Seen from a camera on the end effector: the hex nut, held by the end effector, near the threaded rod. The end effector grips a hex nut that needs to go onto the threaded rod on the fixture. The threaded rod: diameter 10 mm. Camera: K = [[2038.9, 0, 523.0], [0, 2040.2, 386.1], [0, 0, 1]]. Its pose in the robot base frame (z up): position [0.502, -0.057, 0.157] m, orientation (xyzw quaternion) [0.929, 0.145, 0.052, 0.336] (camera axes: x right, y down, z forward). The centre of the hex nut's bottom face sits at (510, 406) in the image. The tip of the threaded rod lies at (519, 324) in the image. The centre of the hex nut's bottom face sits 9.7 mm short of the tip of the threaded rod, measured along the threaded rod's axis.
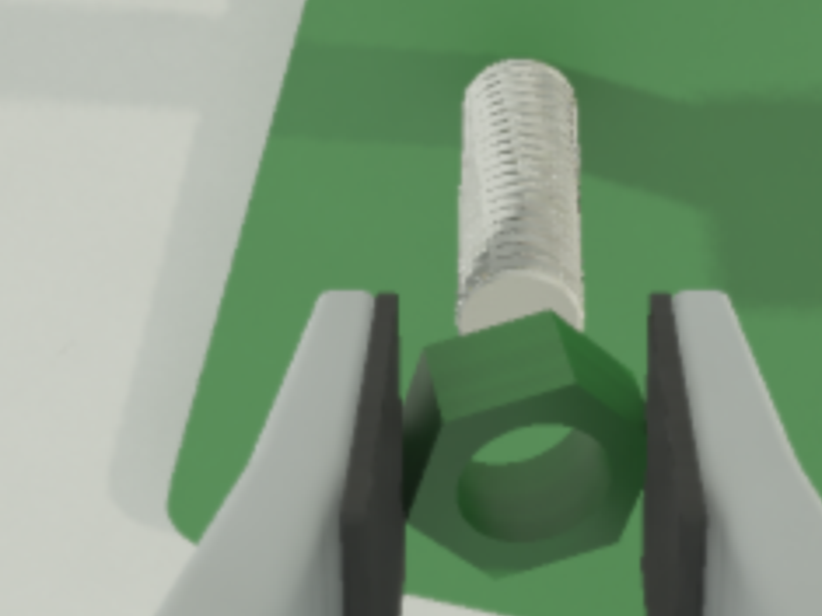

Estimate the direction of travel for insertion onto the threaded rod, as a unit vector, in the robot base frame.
[0.00, 0.00, -1.00]
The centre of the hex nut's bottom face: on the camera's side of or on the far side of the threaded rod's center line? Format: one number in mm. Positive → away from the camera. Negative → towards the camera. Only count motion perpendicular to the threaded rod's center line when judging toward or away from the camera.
0
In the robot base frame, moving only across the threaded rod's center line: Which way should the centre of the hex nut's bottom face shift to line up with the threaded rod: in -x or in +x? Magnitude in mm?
1 mm +x
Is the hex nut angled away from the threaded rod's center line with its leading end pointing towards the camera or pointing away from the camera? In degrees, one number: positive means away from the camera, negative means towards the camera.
0
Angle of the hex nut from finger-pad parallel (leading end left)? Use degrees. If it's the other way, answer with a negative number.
11
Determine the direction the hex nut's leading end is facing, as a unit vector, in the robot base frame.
[-0.19, -0.05, -0.98]
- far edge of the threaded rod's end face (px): (519, 373)
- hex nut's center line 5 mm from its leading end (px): (524, 451)
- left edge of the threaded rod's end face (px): (457, 324)
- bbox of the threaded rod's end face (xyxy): [457, 273, 582, 372]
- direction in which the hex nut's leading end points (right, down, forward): [-0.20, -0.63, 0.75]
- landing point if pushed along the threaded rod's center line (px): (510, 324)
